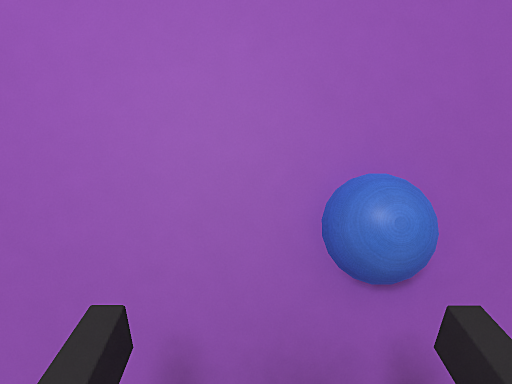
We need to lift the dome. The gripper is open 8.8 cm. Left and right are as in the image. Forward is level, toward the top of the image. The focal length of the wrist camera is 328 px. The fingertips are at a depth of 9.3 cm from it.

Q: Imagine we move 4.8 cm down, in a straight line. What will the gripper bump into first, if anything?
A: Nothing

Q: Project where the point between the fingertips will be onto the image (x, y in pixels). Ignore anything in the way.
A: (273, 302)

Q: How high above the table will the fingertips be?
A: 1.8 cm
